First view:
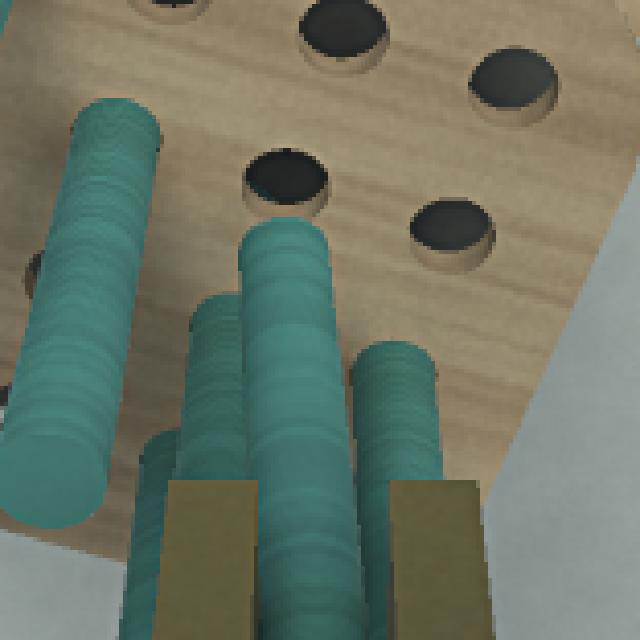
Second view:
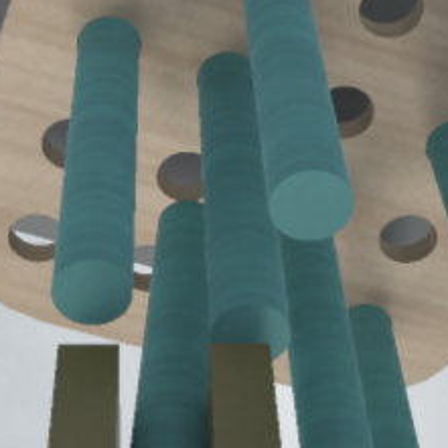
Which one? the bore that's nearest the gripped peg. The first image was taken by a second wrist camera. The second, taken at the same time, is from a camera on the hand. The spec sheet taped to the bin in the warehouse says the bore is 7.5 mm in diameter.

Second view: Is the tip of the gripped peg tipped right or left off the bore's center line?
right
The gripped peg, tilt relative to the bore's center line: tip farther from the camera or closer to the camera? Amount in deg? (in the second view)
farther, 8°
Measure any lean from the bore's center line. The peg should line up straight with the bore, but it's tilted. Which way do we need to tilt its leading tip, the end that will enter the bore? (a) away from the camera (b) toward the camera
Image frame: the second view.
b
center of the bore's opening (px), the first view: (285, 187)
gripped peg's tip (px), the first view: (283, 252)
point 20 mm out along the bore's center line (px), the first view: (281, 323)
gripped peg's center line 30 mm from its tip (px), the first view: (305, 547)
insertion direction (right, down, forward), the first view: [0.00, -0.37, 0.93]
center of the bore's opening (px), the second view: (186, 177)
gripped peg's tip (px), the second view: (188, 227)
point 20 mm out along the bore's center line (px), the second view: (190, 282)
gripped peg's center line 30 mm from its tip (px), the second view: (175, 382)
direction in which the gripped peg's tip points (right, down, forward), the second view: [0.06, -0.30, 0.95]
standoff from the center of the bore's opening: 10.1 mm
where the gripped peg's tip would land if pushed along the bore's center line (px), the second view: (186, 176)
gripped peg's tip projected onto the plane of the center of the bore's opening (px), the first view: (285, 188)
